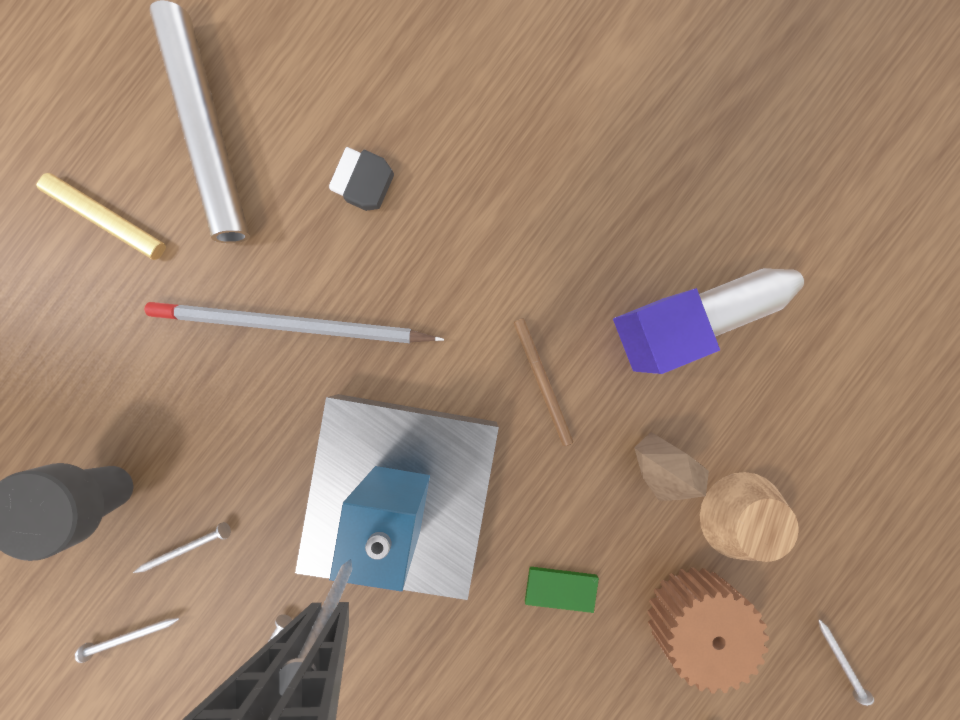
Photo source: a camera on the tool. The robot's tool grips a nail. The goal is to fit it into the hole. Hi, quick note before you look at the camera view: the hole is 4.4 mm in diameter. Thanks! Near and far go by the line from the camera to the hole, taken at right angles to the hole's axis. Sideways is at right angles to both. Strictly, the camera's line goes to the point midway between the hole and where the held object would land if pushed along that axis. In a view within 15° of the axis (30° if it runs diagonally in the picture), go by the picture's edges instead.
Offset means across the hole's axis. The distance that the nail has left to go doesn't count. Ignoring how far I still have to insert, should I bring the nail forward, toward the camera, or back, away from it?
I should bring it forward.
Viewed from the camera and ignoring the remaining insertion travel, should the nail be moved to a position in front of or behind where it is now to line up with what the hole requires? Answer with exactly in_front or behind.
in_front
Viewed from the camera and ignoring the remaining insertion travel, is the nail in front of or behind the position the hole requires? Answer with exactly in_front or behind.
behind
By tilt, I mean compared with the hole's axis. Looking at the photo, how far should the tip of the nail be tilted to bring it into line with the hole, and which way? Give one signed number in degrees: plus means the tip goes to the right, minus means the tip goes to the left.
4°
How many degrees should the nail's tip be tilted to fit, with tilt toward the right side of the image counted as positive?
4°
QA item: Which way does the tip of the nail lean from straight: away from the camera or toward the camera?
The tip leans 2° away from the camera.
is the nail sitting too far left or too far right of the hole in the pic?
too far left
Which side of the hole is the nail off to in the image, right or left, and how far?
Left, 6.3 mm
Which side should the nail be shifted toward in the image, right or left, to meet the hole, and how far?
Right, 6.3 mm
